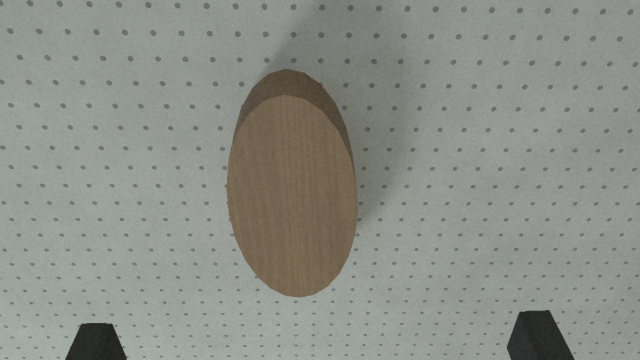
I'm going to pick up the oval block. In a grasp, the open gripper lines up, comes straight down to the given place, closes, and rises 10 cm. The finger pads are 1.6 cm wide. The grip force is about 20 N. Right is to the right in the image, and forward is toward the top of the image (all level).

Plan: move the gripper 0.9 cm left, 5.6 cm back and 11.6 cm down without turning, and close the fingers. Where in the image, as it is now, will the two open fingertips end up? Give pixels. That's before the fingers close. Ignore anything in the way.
[192, 209] and [397, 204]

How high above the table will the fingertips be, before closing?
0.6 cm

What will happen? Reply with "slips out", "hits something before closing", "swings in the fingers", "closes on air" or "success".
success

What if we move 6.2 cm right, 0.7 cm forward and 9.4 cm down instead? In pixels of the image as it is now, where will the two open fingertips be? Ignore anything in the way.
[336, 126] and [594, 120]

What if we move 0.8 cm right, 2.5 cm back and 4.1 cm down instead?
[191, 283] and [481, 275]
